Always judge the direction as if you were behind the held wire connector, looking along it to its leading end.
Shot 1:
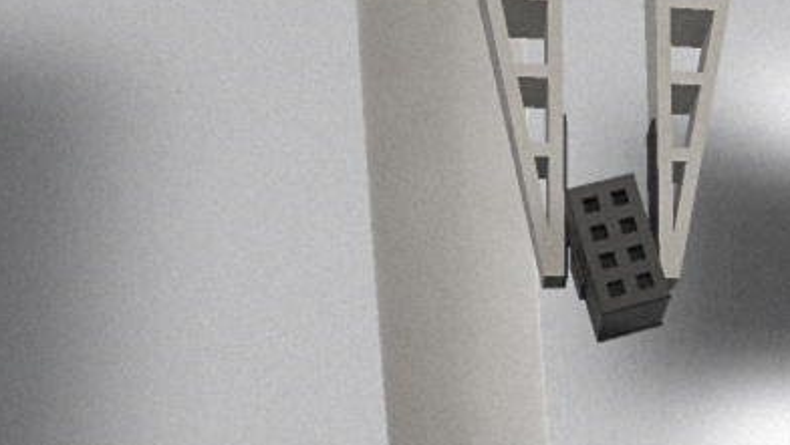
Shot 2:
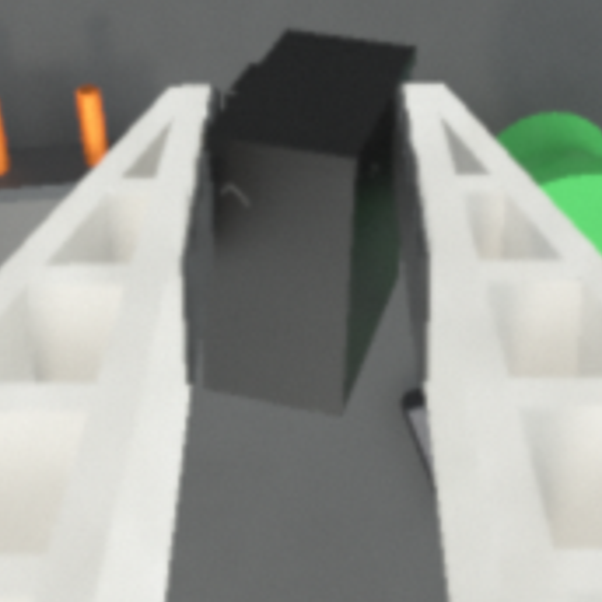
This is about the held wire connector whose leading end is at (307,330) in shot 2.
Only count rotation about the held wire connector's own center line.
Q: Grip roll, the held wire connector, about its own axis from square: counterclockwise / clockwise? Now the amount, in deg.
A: Clockwise, 15°

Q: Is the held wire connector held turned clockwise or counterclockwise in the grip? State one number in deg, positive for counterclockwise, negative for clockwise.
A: -15
